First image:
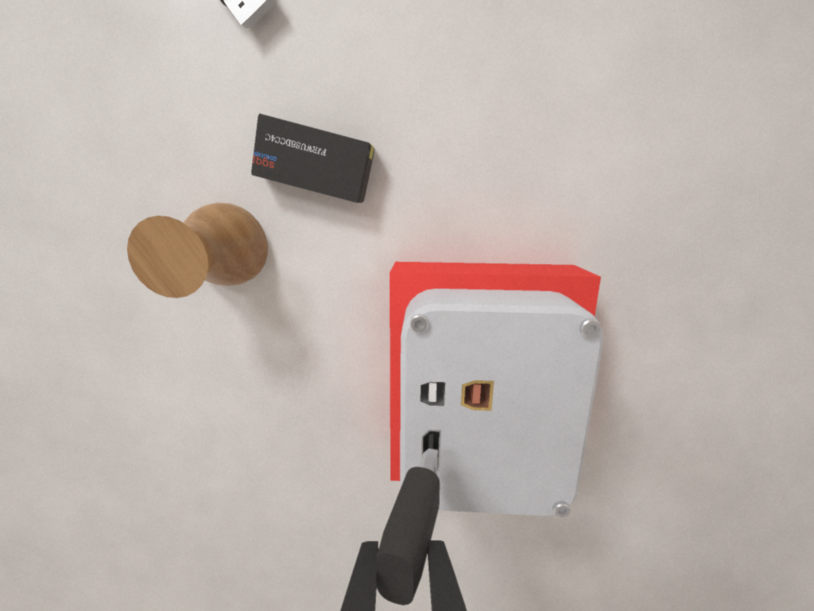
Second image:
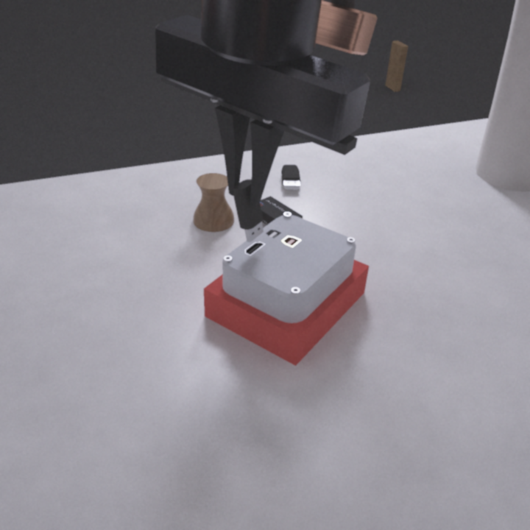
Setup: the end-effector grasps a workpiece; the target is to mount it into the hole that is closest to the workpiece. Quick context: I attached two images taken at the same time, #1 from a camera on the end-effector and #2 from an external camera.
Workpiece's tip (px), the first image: (430, 467)
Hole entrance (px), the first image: (430, 450)
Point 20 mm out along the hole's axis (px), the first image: (431, 498)
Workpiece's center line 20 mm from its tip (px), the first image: (412, 522)
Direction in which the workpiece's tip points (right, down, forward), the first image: [0.28, -0.29, 0.92]
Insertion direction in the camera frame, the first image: [0.05, -0.28, 0.96]
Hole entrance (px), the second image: (253, 248)
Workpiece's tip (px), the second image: (254, 236)
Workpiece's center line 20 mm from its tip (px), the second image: (248, 207)
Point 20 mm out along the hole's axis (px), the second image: (254, 220)
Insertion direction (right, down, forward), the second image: [-0.03, 0.80, 0.60]
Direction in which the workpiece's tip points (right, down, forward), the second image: [0.17, 0.85, 0.49]
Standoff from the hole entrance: 8.2 mm
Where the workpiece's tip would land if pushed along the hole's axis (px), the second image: (253, 247)
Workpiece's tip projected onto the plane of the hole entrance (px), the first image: (430, 449)
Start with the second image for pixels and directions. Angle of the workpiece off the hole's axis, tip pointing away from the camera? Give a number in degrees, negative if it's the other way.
-7
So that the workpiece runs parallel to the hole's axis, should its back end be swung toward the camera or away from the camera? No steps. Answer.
Toward
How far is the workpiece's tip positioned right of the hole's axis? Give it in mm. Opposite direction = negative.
0.0
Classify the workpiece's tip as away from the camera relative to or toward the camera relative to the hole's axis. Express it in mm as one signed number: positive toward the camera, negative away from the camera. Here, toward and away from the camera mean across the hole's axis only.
-0.4
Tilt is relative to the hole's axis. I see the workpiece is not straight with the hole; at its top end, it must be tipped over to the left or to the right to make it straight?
It must be tipped to the right.
